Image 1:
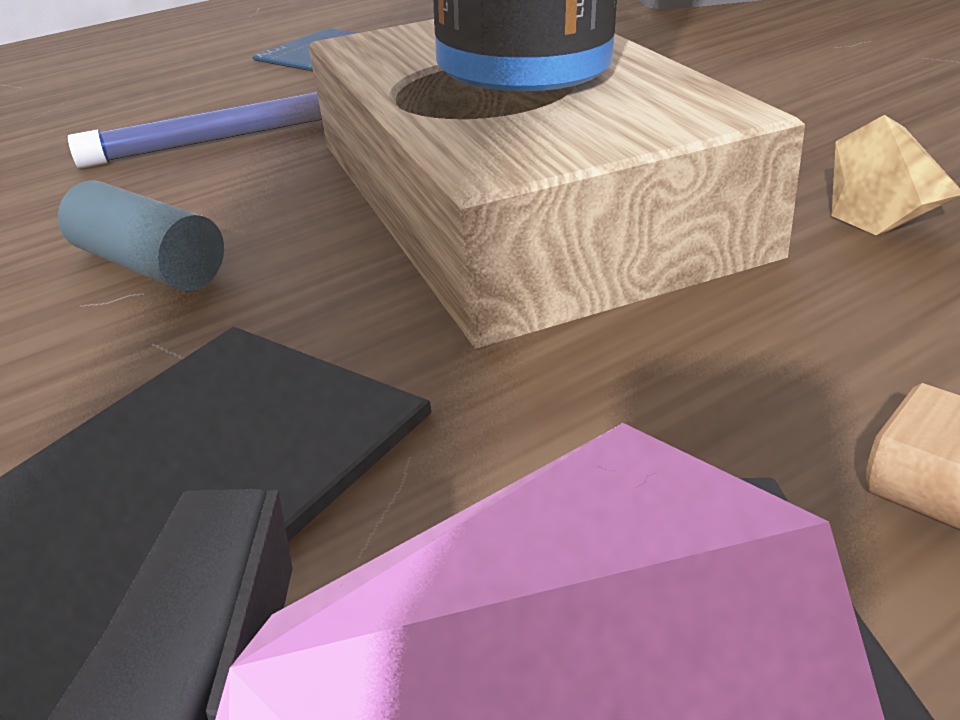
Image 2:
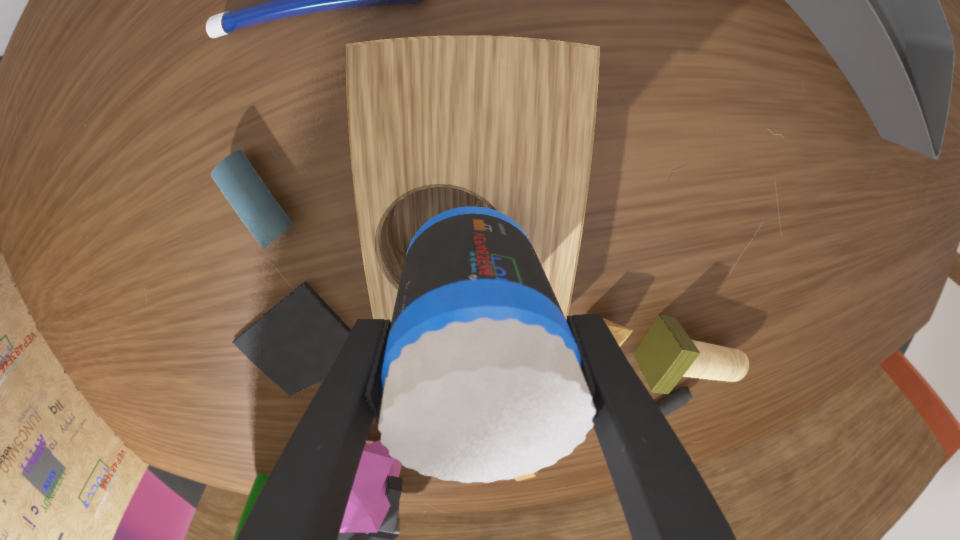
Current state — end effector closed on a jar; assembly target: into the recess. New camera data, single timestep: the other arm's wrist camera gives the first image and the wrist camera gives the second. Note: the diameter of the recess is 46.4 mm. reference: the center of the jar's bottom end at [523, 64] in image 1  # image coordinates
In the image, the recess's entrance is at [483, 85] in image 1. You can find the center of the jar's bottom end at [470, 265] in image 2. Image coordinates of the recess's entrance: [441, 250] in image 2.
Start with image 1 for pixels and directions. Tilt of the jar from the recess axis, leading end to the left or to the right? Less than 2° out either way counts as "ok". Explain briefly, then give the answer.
Leading end at [523, 64]
10 mm back along its center line: [524, 24]
If it were straight, that would be at [521, 24]
The difference has a component of 2.7 px to the right
At about 3.99 px/mm, that's 2.7 / 3.99 = 0.7 mm
Its rear end leans asin(0.7 / 10) = 4° that way, so its leading end points to the left
Answer: left

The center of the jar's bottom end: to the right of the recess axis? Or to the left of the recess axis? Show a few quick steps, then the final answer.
Leading end at [523, 64], recess at [483, 85]
Gap along the axis ≈ 4.2 mm
Pushed straight in, it lands at [524, 81]
Its miss has a component of 41.7 px to the right
Scale that way ≈ 3.84 px/mm
Offset = 41.7 / 3.84 = 10.9 mm
Answer: right
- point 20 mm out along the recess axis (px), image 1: [476, 5]
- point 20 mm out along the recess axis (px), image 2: [436, 278]
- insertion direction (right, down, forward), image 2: [-0.01, -0.48, 0.88]
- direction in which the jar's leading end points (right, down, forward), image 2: [-0.07, -0.51, 0.86]
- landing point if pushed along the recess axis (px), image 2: [470, 259]

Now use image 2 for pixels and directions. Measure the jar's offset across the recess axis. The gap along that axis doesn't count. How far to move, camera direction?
2.4 mm toward the camera.

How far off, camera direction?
2.4 mm too far from the camera.
